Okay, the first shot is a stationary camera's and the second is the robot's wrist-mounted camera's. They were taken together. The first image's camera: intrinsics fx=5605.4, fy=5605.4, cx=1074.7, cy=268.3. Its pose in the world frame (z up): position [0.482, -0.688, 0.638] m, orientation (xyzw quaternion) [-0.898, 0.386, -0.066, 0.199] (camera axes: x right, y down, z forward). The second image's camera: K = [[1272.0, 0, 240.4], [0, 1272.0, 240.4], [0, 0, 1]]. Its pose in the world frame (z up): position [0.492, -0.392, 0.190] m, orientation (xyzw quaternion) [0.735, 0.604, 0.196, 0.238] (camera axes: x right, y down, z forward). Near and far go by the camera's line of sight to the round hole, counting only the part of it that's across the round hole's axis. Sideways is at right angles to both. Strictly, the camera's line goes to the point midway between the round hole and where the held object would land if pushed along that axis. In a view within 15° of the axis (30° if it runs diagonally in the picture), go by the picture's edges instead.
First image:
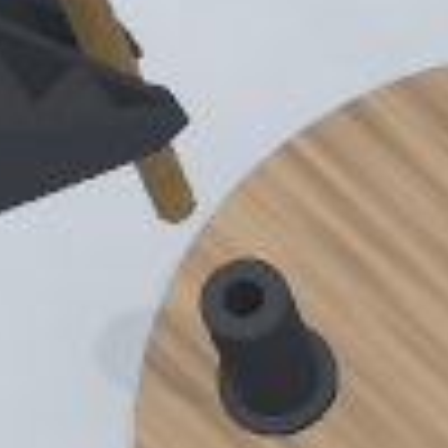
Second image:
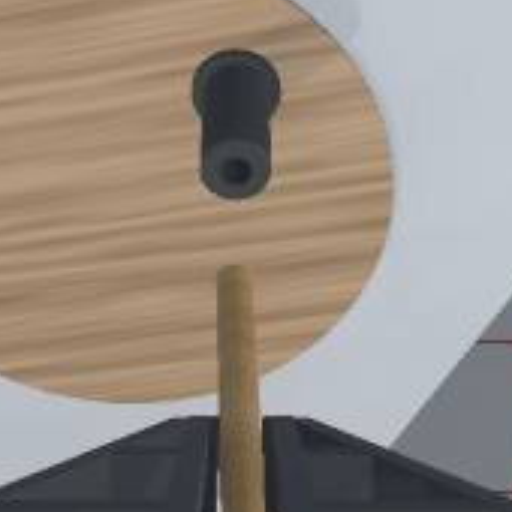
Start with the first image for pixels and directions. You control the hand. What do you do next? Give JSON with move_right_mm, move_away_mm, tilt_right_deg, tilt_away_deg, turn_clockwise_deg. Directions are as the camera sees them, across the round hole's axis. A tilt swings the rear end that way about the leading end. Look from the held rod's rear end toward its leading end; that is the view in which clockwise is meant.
{"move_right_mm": 3.0, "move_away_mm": 0.7, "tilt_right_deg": 0, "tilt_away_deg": -2, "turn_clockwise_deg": 0}
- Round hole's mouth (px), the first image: x=243, y=298
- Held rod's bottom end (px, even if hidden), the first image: x=176, y=207
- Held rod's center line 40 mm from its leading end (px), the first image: x=104, y=45
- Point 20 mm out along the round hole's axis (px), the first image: x=214, y=228
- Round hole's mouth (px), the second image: x=235, y=171
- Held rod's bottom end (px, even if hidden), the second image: x=234, y=275
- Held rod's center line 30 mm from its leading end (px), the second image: x=240, y=439
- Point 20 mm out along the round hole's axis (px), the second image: x=235, y=249
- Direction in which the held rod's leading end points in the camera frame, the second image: [-0.03, -0.59, 0.81]
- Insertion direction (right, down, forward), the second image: [0.00, -0.59, 0.81]
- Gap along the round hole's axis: 30.1 mm
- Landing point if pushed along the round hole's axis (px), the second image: x=234, y=154
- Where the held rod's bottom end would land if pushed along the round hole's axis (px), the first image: x=222, y=312

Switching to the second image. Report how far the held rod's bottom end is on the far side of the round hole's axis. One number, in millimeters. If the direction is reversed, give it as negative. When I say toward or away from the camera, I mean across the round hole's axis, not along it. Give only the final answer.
-3.1

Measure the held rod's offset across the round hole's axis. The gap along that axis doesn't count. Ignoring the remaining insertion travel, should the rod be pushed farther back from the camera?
Yes.
